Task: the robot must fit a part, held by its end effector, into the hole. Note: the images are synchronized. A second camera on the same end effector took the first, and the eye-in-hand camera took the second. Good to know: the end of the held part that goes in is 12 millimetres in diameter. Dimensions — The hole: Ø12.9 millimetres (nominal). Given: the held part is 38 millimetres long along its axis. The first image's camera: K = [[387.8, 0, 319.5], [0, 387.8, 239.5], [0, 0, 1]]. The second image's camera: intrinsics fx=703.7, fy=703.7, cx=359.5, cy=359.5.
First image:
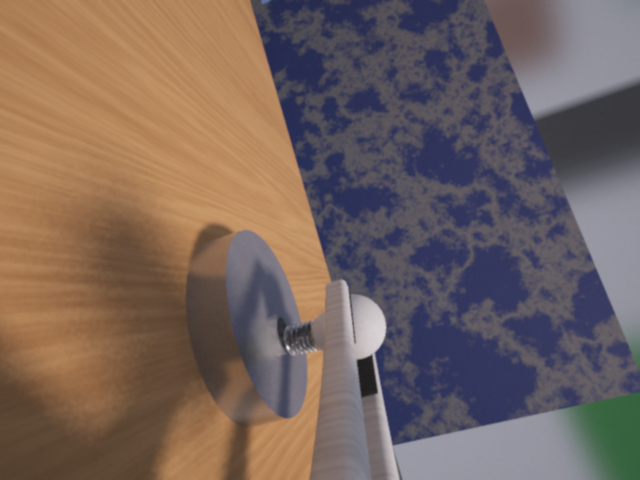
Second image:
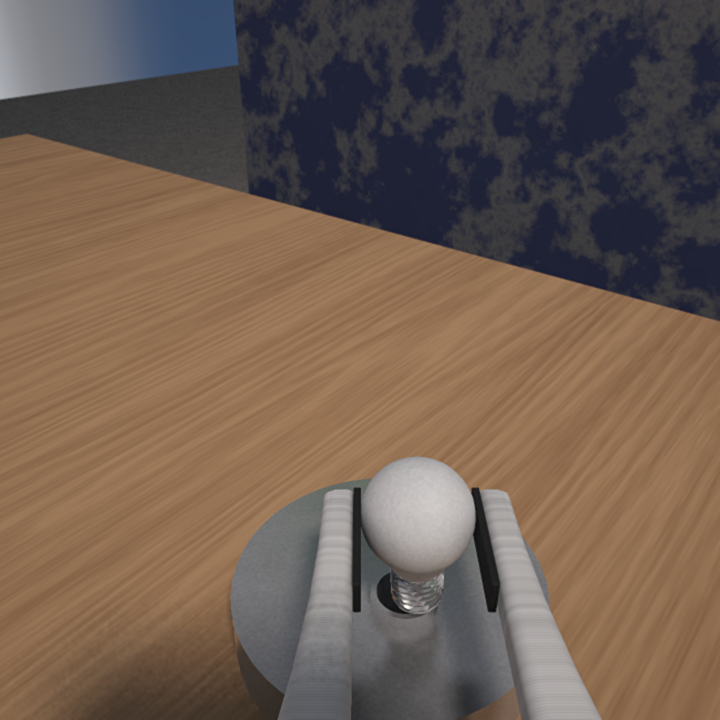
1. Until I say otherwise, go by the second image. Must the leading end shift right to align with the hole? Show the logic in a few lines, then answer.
Leading end at (416, 592), hole at (404, 591)
Gap along the axis ≈ 2.0 mm
Pushed straight in, it lands at (416, 598)
Its miss has a component of 12.6 px right
Scale that way ≈ 4.39 px/mm
Offset = 12.6 / 4.39 = 2.9 mm
Answer: No
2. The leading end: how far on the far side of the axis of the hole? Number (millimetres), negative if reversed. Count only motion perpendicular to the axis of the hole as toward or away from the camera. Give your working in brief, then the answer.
The second image: leading end at (416, 592), hole at (404, 591)
The first image: leading end at (290, 340), hole at (283, 333)
Let g be the gap along the axis, d the offset away from the second image's camera, and s the offset to the right in the second image
s ≈ 2.9 mm
In the second image it looks -0.1 mm out along the axis: 0.67 g + 0.75 d - 0.01 s = -0.1
In the first image it looks 1.9 mm out along the axis: 0.95 g + 0.27 d + 0.18 s = 1.9
Solving: g = 2.0 mm, d = -1.9 mm
Answer: -1.9
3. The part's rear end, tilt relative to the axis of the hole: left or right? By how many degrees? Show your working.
Leading end at (416, 592)
30 mm back along its center line: (417, 501)
If it were straight, that would be at (422, 489)
The difference has a component of 4.8 px left
At about 4.96 px/mm, that's 4.8 / 4.96 = 1.0 mm
Its rear end leans asin(1.0 / 30) = 2° that way, so its leading end points right
Answer: 2 degrees left
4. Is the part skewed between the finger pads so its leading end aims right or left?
Right
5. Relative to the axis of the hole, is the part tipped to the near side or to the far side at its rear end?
Near side
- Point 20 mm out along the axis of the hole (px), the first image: (331, 319)
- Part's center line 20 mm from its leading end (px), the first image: (338, 329)
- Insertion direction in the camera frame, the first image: [-0.94, 0.30, 0.18]
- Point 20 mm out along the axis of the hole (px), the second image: (407, 526)
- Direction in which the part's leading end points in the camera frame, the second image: [0.04, 0.80, 0.60]
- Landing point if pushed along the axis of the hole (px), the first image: (285, 342)
